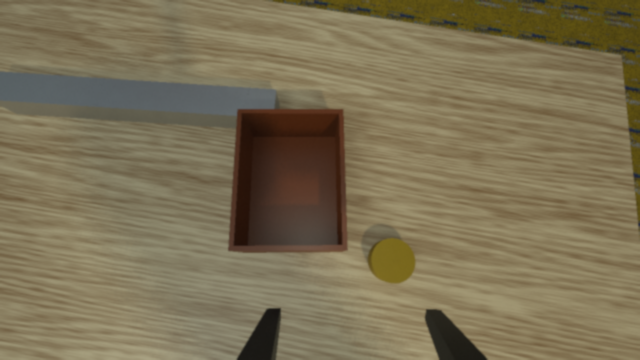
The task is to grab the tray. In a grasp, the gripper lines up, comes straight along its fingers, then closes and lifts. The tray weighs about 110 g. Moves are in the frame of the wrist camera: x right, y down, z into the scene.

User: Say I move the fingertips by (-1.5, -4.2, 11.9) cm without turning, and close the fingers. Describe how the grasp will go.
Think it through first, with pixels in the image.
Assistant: Open fingertips: (281, 204) and (361, 205)
Their height above the table: 4.2 cm
Way in: clear.
The fingers overlap it by 1.9 cm from their tips.
Width at the pads: 0.4 cm
Once gripped, the pads press on it head-on.
Weight: about 110 g
Center of mass: (292, 185)
The pads can hold that.
Answer: It's held firmly, and lifts cleanly.

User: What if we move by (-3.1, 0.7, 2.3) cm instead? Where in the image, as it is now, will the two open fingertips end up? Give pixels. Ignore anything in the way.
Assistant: (229, 306) and (355, 307)

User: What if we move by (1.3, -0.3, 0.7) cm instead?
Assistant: (307, 301) and (446, 302)

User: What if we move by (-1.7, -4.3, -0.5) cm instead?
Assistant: (242, 224) and (392, 226)

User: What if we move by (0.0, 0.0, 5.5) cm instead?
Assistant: (291, 275) and (396, 276)
